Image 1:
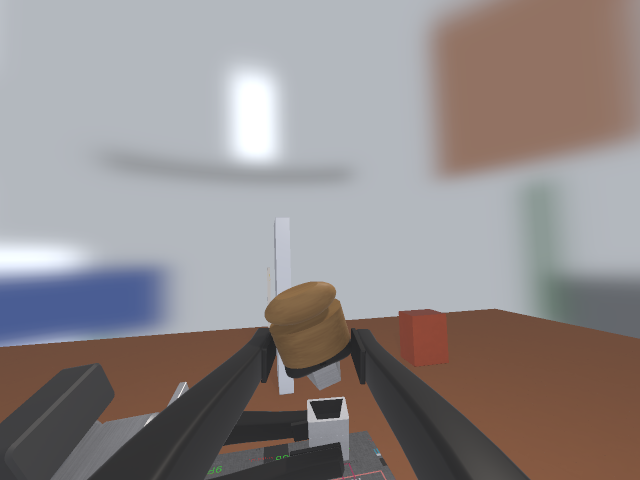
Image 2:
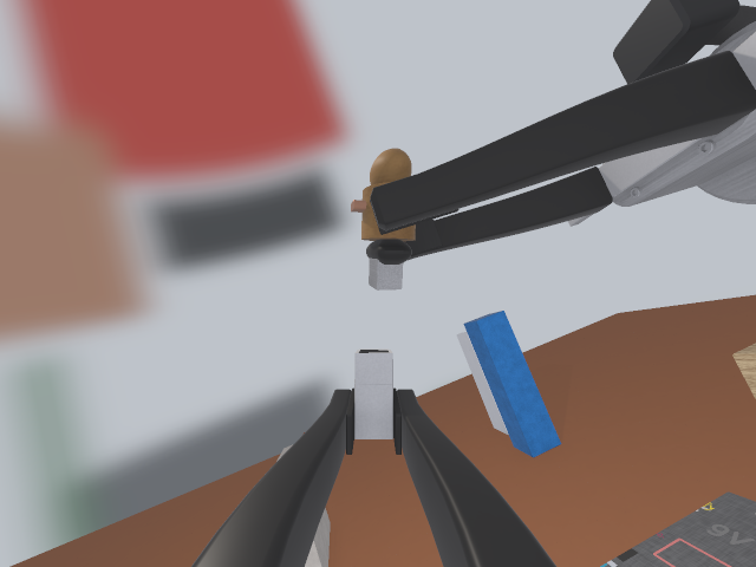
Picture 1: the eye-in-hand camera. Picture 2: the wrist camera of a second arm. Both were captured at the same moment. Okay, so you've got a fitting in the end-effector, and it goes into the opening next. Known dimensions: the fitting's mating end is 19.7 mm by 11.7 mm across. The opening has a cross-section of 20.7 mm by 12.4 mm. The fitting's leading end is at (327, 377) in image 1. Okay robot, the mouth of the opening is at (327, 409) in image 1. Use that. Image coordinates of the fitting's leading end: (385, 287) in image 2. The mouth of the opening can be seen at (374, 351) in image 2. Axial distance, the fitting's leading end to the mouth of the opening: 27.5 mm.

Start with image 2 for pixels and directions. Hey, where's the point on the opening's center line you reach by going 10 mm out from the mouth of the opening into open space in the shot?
(374, 327)
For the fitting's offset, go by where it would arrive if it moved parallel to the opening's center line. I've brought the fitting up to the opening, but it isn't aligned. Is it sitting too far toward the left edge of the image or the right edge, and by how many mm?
The right edge, 5 mm
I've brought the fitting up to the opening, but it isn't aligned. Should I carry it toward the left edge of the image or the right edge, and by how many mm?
The left edge, 5 mm
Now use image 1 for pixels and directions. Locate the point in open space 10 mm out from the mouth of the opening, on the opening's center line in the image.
(326, 395)
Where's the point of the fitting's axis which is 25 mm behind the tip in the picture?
(314, 341)
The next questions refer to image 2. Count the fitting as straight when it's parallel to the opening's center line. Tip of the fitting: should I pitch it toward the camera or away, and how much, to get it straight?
Toward, 14°
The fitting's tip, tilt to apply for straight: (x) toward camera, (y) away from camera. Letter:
x
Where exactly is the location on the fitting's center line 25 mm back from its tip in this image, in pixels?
(387, 230)
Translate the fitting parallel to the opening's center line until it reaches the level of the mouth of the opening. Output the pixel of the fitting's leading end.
(385, 351)
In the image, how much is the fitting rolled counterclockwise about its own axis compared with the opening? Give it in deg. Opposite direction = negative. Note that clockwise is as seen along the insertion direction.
+11
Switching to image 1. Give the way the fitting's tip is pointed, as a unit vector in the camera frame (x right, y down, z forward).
[0.27, 0.90, 0.33]
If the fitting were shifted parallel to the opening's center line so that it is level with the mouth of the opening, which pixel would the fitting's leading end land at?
(328, 416)
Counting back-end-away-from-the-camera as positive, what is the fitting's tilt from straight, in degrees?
-3 degrees
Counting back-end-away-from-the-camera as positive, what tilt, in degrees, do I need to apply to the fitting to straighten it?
3 degrees
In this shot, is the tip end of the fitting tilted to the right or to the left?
It's tilted to the right.
